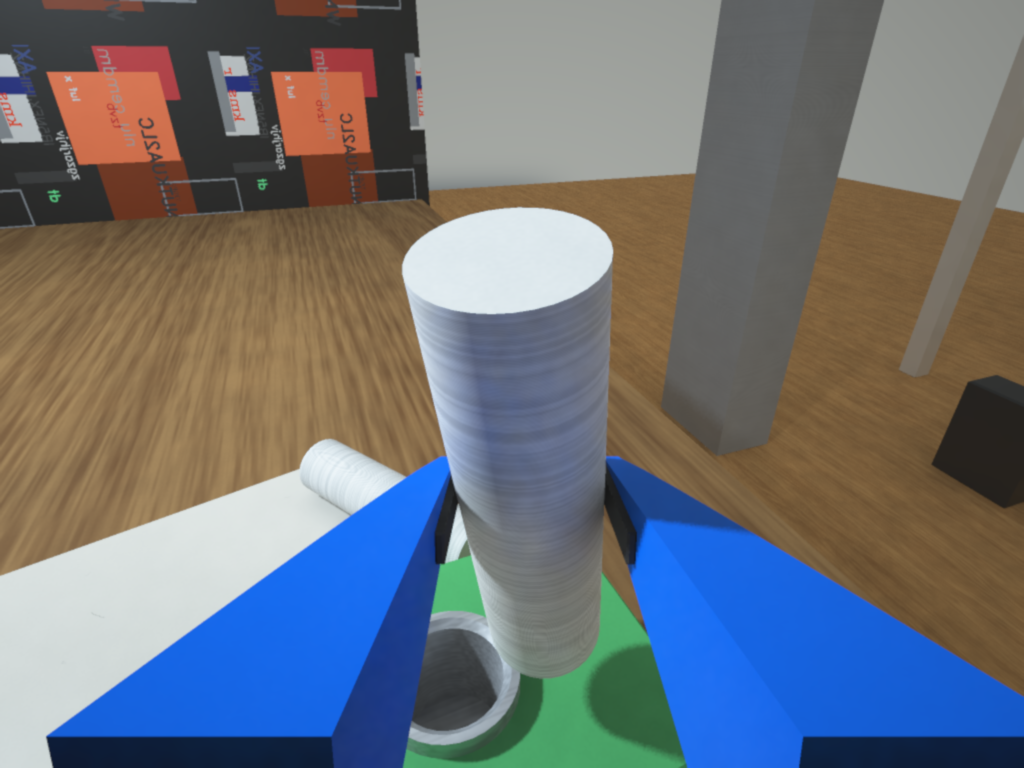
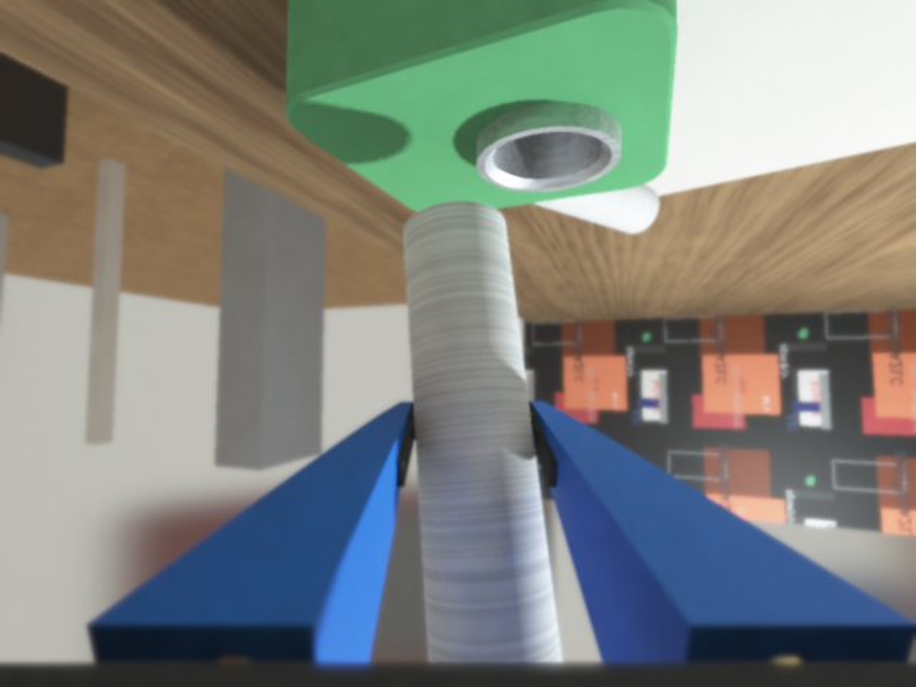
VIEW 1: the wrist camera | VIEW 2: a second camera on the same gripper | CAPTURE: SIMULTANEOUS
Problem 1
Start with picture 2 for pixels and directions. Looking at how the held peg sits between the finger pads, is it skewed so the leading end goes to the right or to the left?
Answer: Left

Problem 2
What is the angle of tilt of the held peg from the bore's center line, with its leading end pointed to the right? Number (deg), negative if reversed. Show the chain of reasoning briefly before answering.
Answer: Leading end at (454, 230)
50 mm back along its center line: (474, 441)
If it were straight, that would be at (454, 439)
The difference has a component of 23.7 px to the right
At about 4.47 px/mm, that's 23.7 / 4.47 = 5.3 mm
Its back end leans asin(5.3 / 50) = 6° that way, so its leading end points to the left
Final answer: -6

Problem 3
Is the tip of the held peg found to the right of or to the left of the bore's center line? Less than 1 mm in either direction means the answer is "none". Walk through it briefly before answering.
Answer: Leading end at (454, 230), bore at (546, 164)
Gap along the axis ≈ 16.0 mm
Pushed straight in, it lands at (454, 166)
Its miss has a component of 92.3 px to the left
Scale that way ≈ 4.14 px/mm
Offset = 92.3 / 4.14 = 22.3 mm
Final answer: Left

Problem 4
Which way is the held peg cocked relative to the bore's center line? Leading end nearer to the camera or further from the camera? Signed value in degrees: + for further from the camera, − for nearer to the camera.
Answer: 12
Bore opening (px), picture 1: (448, 670)
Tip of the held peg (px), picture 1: (544, 620)
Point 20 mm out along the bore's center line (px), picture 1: (443, 613)
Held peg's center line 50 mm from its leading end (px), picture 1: (529, 480)
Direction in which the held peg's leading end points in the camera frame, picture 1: [0.09, 0.75, 0.66]
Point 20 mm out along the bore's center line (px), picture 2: (547, 245)
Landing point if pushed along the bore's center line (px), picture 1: (542, 666)

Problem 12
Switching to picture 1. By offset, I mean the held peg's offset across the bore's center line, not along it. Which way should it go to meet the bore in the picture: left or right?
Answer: Left

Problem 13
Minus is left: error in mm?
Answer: 22.3 mm
